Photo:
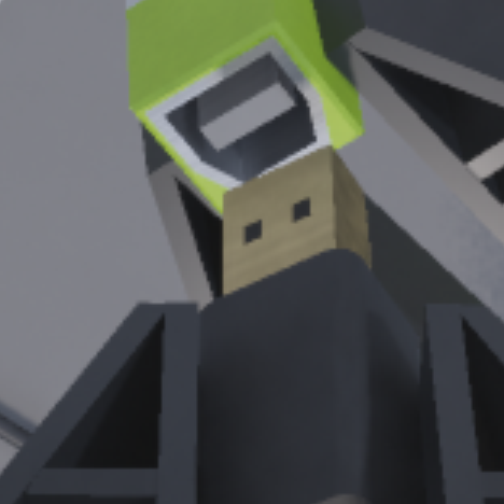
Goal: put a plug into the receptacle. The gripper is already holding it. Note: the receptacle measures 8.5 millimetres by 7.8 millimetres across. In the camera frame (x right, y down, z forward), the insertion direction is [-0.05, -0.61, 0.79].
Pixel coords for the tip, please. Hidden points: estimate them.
[303, 203]
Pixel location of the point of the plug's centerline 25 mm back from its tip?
[313, 474]
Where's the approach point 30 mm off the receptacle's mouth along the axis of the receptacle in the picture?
[278, 415]
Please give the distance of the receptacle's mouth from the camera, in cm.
16.0 cm
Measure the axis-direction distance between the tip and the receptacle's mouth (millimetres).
6.4 mm
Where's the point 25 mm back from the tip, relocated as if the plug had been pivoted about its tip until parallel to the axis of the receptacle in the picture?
[336, 457]
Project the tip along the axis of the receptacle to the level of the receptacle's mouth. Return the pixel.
[296, 149]
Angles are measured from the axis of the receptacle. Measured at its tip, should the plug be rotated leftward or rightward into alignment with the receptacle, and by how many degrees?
Leftward, 3°
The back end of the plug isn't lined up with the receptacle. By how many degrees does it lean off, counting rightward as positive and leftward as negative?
-3°
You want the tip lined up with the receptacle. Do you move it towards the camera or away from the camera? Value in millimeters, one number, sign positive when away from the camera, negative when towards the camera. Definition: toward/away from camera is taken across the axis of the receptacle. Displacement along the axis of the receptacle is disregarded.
-2.5
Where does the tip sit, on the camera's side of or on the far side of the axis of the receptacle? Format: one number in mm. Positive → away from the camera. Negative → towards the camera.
2.5
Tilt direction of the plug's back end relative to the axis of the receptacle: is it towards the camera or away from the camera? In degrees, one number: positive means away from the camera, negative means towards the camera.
2
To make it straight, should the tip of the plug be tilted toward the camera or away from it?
The tip should be tilted 2° away from the camera.
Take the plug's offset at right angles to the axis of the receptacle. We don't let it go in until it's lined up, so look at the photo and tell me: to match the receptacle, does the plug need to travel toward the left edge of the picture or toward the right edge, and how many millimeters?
Toward the left edge, 3.0 mm
